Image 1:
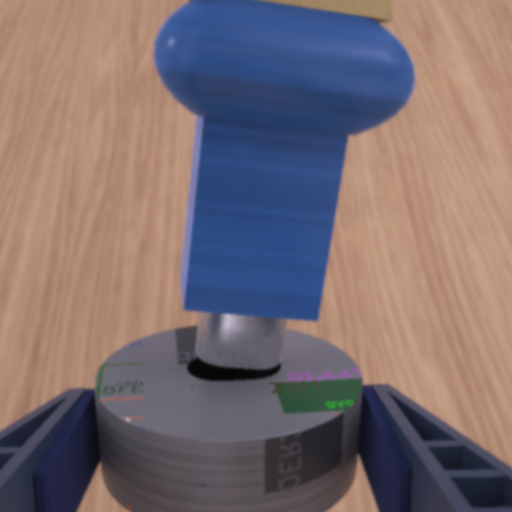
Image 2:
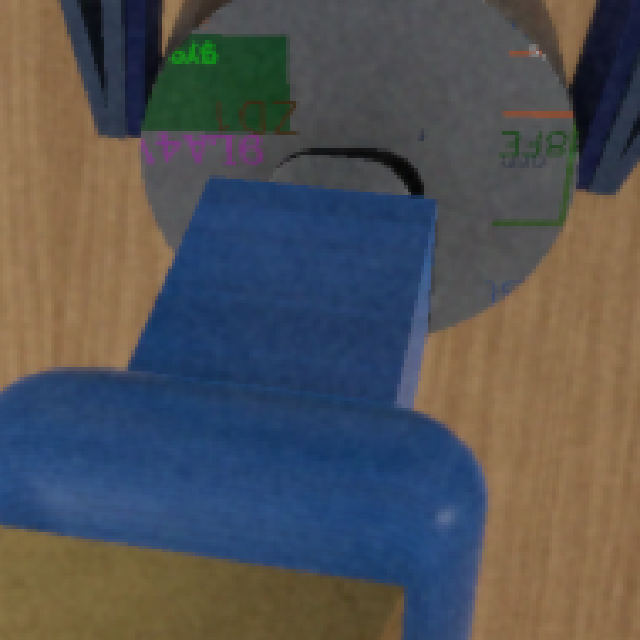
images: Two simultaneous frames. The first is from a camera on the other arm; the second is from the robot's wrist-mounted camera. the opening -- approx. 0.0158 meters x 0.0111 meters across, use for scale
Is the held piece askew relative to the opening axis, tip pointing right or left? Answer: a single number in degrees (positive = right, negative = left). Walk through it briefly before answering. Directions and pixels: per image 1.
Tip at (238, 357)
50 mm back along its center line: (280, 32)
If it were straight, that would be at (237, 28)
The difference has a component of 43.7 px right
At about 7.1 px/mm, that's 43.7 / 7.1 = 6.2 mm
Its back end leans asin(6.2 / 50) = 7° that way, so its tip points left
So: -7
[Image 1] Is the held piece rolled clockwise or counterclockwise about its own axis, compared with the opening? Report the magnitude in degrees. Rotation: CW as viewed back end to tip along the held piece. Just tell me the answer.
Clockwise, 1 deg
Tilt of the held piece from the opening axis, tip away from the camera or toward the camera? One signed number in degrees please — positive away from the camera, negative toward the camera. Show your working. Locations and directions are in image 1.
If it were straight, the held piece would be seen about 66° from end-on
It's seen about 69° from end-on
Its back end leans 69 - 66 = 3° away from the camera, so its tip points toward the camera
So: -3
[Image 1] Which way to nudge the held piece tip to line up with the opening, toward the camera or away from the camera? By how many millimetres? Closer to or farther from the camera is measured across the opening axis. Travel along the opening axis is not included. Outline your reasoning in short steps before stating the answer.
Image 1: tip at (238, 357), opening at (234, 366)
Image 2: tip at (340, 195), opening at (346, 195)
Let g be the gap along the axis, d the offset away from image 1's camera, and s the offset to the right in image 1
s ≈ 0.7 mm
In image 1 it looks 1.4 mm out along the axis: 0.91 g + 0.42 d = 1.4
In image 2 it looks 0.0 mm out along the axis: 0.55 g + 0.83 d - 0.04 s = 0.0
Solving: g = 2.2 mm, d = -1.4 mm
So: Away, 1.4 mm
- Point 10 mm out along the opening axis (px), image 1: (233, 310)
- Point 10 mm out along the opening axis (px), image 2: (342, 254)
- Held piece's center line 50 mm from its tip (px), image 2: (217, 611)
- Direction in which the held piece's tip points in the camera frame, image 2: [0.19, -0.68, 0.71]
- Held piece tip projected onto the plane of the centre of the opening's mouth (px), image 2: (341, 183)
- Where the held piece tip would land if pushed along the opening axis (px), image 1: (238, 369)
